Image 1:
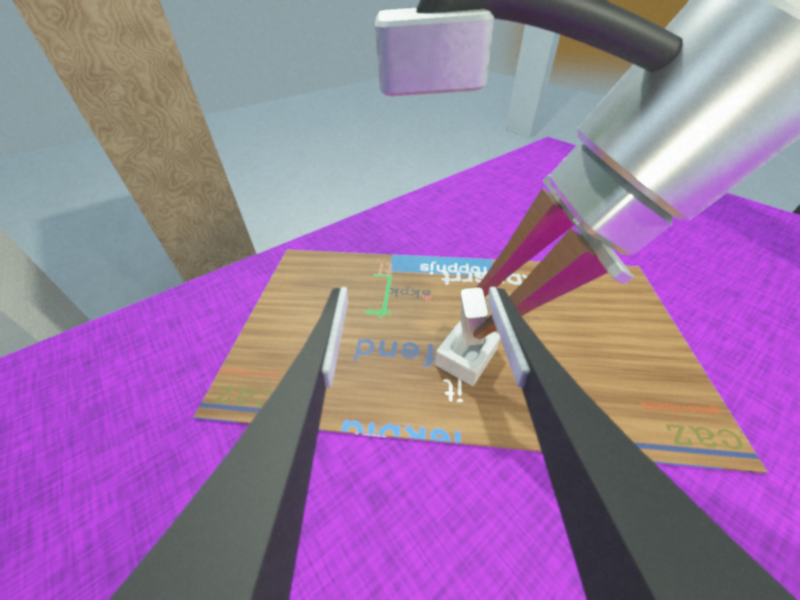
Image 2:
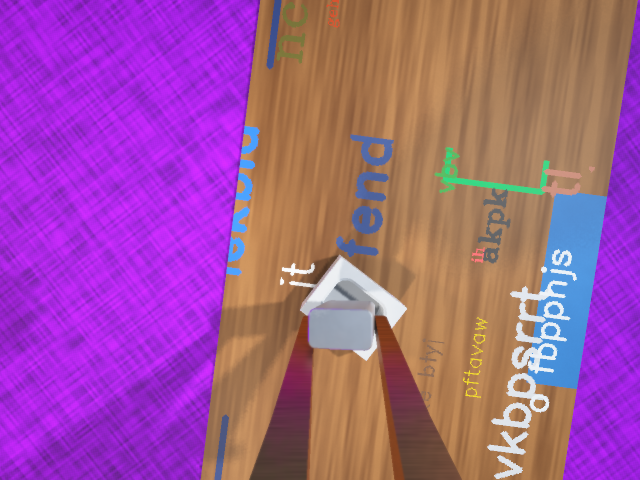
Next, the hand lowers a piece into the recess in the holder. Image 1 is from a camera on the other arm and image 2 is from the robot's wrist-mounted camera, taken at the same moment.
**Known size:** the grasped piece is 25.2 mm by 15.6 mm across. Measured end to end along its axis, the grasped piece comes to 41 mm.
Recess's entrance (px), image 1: (469, 342)
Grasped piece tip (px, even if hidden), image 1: (471, 331)
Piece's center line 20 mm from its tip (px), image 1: (472, 318)
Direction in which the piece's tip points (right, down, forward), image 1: [0.14, 0.58, 0.80]
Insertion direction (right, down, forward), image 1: [0.02, 0.71, 0.70]
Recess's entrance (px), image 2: (353, 309)
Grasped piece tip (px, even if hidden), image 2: (349, 316)
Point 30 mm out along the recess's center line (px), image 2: (358, 323)
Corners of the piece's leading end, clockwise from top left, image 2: (326, 300), (374, 301), (374, 332), (325, 330)
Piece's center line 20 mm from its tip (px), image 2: (345, 321)
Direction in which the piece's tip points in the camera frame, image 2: [0.16, 0.09, 0.98]
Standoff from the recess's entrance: 19.2 mm
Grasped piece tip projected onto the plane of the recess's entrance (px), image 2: (347, 307)
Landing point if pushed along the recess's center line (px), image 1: (468, 346)
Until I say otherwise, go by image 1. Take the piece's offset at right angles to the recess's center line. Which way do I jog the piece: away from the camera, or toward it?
away
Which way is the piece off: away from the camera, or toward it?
toward
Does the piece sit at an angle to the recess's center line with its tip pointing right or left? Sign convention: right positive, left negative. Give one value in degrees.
4
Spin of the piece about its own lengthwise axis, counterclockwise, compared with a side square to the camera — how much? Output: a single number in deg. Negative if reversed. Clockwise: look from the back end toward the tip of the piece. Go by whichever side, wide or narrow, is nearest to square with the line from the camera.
13
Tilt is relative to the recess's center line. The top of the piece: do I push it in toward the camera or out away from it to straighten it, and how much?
Out away from the camera, 11 degrees
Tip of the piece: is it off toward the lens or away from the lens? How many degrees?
Away from the lens, 11°
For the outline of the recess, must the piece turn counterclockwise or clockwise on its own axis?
Clockwise
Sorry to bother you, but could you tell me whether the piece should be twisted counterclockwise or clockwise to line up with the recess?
Clockwise
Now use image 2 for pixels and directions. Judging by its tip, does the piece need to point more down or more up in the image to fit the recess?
up
